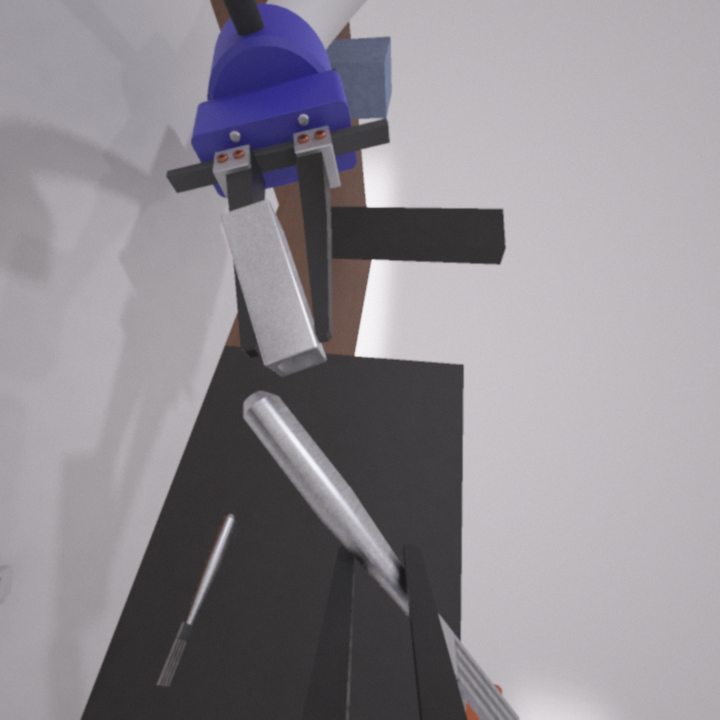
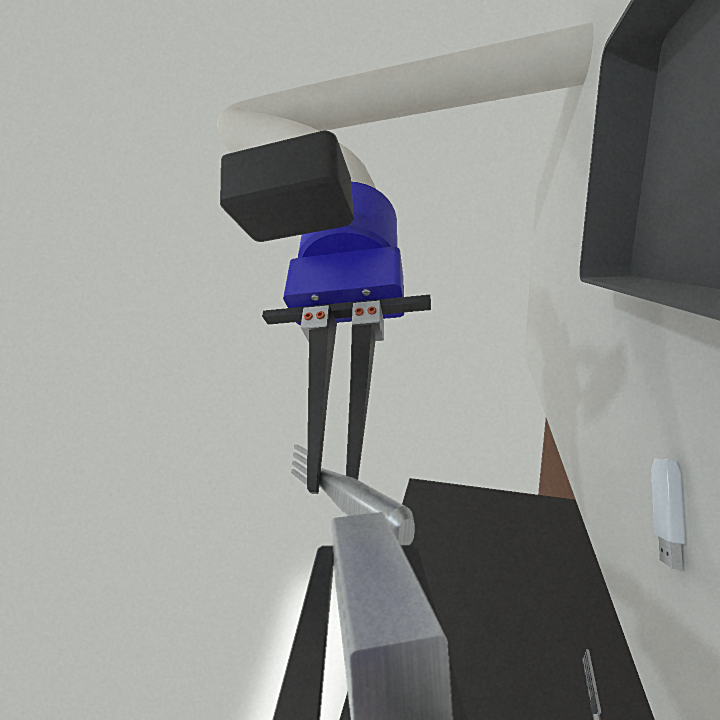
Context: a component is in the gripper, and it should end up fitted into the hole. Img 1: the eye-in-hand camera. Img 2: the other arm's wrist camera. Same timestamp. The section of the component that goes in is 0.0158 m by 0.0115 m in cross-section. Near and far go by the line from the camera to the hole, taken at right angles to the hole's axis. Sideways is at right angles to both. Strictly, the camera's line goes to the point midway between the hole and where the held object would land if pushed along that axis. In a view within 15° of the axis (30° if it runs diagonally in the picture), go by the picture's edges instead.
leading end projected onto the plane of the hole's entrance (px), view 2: [411, 541]
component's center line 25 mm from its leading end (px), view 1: [299, 456]
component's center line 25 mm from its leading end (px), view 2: [370, 509]
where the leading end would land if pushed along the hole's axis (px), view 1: [249, 380]
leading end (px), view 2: [406, 532]
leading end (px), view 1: [254, 397]
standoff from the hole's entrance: 6.3 mm
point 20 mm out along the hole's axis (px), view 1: [316, 419]
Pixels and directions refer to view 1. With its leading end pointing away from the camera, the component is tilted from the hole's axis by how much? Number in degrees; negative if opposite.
5
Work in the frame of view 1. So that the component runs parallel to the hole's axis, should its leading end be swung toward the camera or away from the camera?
toward
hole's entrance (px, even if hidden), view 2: [360, 547]
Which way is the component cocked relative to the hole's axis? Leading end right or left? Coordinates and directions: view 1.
left
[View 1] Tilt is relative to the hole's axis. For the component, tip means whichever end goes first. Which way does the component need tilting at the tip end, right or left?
Right
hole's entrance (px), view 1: [298, 363]
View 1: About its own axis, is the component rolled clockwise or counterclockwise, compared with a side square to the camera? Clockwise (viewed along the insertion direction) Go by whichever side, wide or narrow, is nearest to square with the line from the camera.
counterclockwise
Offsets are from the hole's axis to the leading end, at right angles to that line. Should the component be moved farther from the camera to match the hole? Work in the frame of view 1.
No
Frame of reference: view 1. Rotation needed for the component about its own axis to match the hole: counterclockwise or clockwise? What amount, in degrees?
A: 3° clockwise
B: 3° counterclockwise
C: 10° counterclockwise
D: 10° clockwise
D
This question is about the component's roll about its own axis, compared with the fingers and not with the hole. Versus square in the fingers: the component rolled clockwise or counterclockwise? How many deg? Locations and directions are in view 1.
11° counterclockwise
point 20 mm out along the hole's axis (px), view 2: [352, 521]
